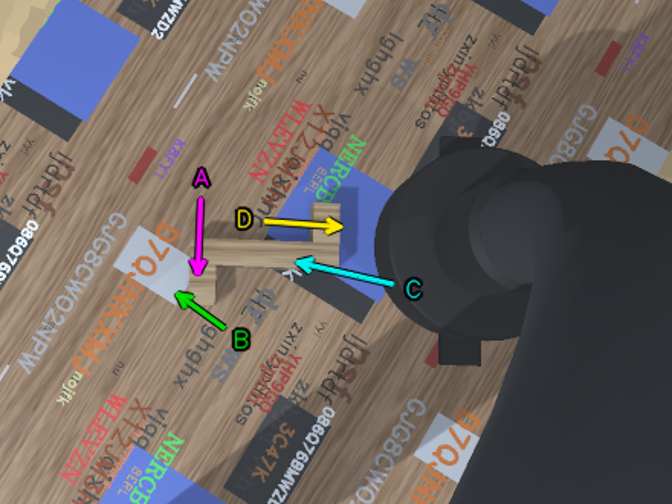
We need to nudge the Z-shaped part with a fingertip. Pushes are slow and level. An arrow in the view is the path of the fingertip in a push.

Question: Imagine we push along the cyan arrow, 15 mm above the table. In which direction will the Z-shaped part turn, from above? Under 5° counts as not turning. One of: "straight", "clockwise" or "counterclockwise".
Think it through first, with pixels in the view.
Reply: The push goes from [391, 283] to [298, 262].
In the view, it goes mostly left.
The center of mass is at [263, 254].
The push's line passes through the center of mass.
Pushing left, through the center of mass, slides it with almost no turn.
Answer: straight
